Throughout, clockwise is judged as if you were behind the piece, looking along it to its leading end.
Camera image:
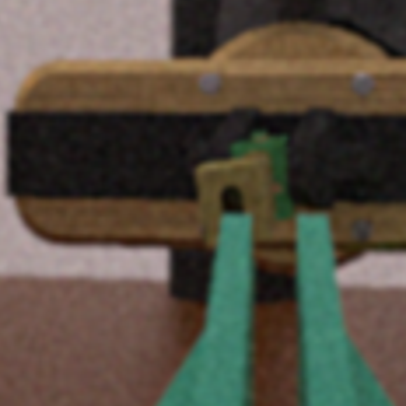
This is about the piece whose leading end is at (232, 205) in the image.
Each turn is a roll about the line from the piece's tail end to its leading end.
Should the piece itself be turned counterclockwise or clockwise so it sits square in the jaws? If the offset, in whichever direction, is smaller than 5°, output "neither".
Counterclockwise

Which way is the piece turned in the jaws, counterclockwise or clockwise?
Clockwise

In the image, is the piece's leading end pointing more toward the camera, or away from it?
Toward
